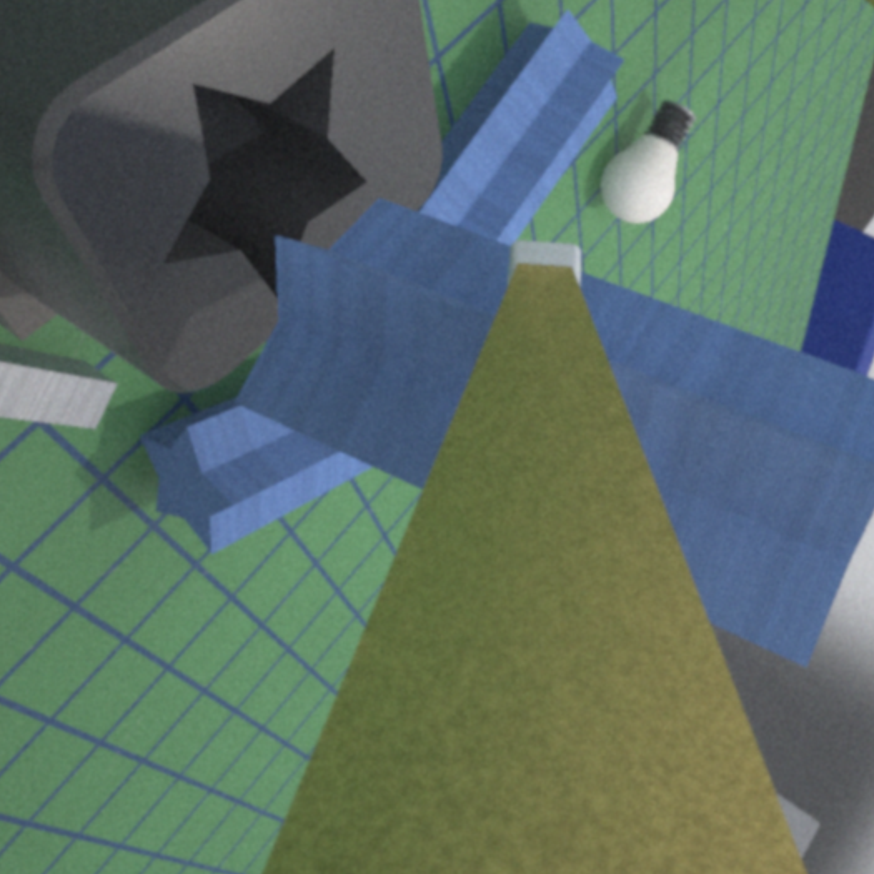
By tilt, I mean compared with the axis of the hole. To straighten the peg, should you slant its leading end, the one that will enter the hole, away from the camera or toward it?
away

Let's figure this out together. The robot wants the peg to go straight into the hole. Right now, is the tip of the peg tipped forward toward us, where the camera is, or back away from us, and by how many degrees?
Forward toward us, 5.1 degrees.

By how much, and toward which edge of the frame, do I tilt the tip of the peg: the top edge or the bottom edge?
7.0° toward the top edge

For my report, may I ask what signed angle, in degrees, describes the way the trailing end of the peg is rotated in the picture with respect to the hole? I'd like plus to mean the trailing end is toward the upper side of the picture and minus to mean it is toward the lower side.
+7.0°

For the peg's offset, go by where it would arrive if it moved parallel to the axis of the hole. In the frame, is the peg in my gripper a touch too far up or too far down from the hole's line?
down

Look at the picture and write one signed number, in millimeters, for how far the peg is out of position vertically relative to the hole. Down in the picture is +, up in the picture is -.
+14.3 mm

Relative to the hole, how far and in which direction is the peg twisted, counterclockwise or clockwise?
It's twisted 8.3° clockwise.

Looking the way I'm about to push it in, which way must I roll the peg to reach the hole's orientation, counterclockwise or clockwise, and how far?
Counterclockwise, 8.3°.
